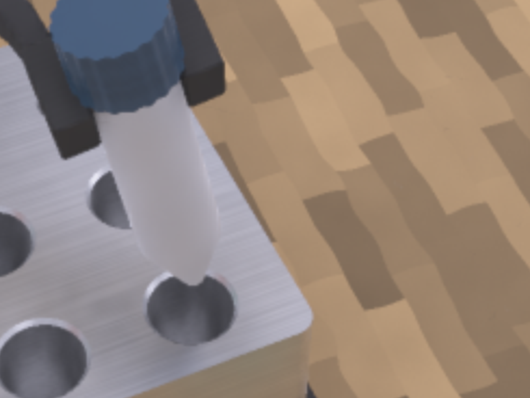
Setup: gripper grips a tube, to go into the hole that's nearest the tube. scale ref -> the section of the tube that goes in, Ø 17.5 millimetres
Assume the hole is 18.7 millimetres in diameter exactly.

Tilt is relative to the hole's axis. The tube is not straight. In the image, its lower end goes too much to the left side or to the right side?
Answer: right
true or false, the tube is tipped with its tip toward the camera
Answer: false
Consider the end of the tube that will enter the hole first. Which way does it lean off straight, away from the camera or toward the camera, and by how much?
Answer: Away from the camera, 2°
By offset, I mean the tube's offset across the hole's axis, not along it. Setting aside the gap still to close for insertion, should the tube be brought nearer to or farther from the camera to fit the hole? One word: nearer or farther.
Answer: farther
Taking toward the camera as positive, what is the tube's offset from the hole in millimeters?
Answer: 1.8 mm
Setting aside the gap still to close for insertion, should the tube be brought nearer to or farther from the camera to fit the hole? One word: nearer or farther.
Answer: farther
